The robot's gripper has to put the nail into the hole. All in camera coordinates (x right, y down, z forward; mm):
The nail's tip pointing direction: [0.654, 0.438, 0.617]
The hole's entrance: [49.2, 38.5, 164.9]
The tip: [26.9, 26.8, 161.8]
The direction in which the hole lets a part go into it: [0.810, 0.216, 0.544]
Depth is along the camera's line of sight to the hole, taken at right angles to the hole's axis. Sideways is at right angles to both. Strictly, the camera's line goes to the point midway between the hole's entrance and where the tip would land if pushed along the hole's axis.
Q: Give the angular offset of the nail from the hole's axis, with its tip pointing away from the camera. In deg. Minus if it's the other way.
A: 9

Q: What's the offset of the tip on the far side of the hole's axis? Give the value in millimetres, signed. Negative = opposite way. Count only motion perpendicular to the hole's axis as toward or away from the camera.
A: 10

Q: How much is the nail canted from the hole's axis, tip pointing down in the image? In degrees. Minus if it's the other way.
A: 13

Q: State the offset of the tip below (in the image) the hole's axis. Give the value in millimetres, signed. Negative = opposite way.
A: -7
